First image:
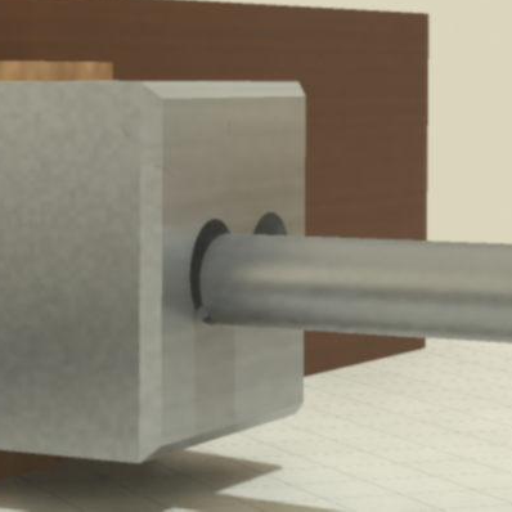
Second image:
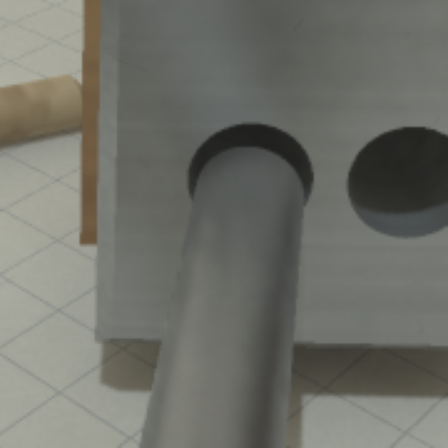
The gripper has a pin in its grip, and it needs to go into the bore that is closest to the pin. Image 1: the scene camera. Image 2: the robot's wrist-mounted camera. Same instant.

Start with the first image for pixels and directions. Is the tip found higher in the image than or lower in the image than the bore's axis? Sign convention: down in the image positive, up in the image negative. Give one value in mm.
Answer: 0.8
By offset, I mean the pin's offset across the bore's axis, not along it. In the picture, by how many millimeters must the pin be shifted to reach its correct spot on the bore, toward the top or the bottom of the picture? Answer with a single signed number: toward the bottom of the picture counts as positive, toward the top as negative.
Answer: -0.8 mm
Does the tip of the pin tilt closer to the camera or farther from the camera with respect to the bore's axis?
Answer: Farther
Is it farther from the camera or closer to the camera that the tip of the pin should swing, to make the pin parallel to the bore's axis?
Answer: Closer
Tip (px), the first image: (219, 278)
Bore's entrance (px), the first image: (213, 271)
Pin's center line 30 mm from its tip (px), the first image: (449, 290)
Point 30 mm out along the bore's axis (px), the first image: (459, 284)
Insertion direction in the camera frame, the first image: [-0.87, -0.02, 0.50]
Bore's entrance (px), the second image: (250, 179)
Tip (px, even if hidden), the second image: (250, 191)
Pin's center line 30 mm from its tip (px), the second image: (221, 386)
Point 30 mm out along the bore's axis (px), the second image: (279, 380)
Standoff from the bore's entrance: 0.8 mm
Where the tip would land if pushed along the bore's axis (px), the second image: (249, 186)
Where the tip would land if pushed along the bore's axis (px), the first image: (213, 278)
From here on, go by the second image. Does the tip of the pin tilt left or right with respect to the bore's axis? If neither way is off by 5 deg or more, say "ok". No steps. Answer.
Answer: Right
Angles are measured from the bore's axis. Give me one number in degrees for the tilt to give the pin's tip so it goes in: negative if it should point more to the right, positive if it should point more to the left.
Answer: +8°
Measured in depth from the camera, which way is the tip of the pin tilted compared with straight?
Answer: Away from the camera
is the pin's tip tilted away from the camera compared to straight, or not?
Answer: yes
